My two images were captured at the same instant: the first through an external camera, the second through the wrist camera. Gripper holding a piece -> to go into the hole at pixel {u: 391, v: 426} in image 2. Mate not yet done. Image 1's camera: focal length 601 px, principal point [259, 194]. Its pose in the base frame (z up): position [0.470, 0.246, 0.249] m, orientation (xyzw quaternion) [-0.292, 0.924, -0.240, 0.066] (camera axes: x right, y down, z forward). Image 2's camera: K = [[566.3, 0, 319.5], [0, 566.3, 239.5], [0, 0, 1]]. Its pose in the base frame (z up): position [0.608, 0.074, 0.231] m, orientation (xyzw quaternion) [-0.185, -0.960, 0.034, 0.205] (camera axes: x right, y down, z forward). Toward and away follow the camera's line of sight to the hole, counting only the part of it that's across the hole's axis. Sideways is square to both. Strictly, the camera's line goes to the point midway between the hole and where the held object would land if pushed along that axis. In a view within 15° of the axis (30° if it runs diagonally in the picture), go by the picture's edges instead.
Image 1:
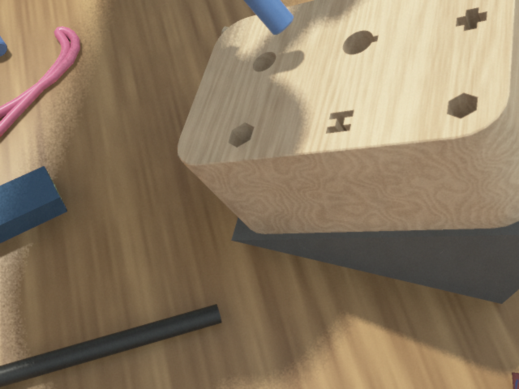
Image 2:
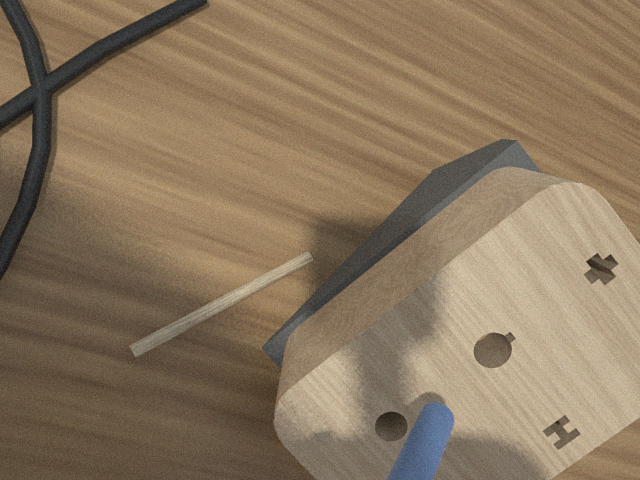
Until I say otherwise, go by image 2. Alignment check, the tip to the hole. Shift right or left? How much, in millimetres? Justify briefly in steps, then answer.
Tip at [437, 416], hole at [391, 426]
Gap along the axis ≈ 11.7 mm
Pushed straight in, it lands at [429, 394]
Its miss has a component of 45.6 px right
Scale that way ≈ 3.71 px/mm
Offset = 45.6 / 3.71 = 12.3 mm
=> Left, 12.3 mm

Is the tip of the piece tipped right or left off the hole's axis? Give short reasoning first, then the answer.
Tip at [437, 416]
20 mm back along its center line: [417, 462]
If it were straight, that would be at [456, 465]
The difference has a component of 36.7 px left
At about 4.66 px/mm, that's 36.7 / 4.66 = 7.9 mm
Its rear end leans asin(7.9 / 20) = 23° that way, so its tip points right
=> Right

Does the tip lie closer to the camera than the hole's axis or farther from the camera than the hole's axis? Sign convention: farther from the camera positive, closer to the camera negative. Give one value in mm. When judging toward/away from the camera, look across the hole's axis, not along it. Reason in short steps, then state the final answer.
Image 2: tip at [437, 416], hole at [391, 426]
Image 1: tip at [284, 26], hole at [264, 61]
Let g be the gap along the axis, d the offset away from image 2's camera, and s the offset to the right in image 2
s ≈ 12.3 mm
In image 2 it looks -0.2 mm out along the axis: 0.51 g + 0.86 d - 0.06 s = -0.2
In image 1 it looks 5.1 mm out along the axis: 0.82 g - 0.28 d - 0.51 s = 5.1
Solving: g = 11.7 mm, d = -6.3 mm
=> -6.3
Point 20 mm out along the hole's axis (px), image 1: [234, 18]
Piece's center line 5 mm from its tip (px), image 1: [274, 14]
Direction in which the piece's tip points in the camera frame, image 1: [0.66, 0.66, 0.36]
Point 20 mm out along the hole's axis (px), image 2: [400, 471]
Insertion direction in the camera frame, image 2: [0.01, -0.21, 0.98]
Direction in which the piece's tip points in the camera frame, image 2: [0.41, -0.22, 0.88]
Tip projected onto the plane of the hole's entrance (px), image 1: [300, 52]
